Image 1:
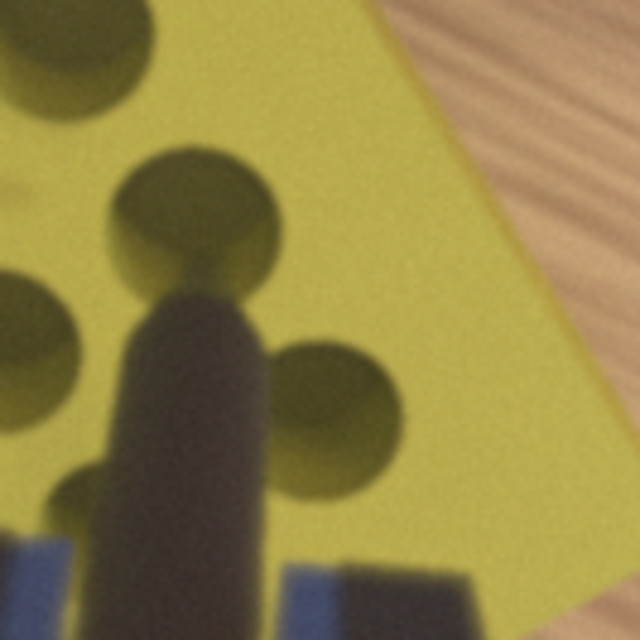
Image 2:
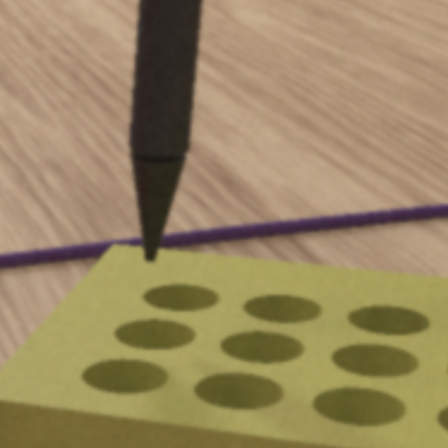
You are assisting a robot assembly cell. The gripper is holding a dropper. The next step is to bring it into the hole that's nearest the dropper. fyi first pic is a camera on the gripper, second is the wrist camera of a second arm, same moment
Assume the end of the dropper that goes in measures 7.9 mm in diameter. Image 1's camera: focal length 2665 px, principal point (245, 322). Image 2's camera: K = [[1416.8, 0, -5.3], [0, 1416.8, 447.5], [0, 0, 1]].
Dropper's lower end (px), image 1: (204, 271)
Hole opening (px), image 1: (193, 232)
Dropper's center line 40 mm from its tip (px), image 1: (177, 545)
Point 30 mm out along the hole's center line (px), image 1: (192, 384)
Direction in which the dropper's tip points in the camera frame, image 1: [0.02, -0.34, 0.94]
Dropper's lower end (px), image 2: (149, 260)
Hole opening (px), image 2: (155, 334)
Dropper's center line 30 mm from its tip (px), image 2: (167, 45)
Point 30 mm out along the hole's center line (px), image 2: (161, 129)
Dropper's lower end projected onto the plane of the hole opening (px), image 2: (147, 334)
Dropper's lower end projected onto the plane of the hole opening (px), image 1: (204, 221)
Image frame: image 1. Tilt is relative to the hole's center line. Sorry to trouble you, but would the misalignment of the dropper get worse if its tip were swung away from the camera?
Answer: No
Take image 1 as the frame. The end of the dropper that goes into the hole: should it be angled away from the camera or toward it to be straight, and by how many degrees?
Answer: Away from the camera, 2°
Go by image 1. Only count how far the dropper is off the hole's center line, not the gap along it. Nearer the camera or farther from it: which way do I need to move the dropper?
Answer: Farther from it.
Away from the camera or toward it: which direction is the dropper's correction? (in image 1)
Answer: Away from the camera.
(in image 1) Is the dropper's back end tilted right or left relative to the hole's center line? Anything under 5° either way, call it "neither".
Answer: neither
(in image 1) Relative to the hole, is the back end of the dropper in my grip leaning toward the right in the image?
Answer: No
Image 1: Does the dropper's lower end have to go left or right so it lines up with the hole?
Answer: Left
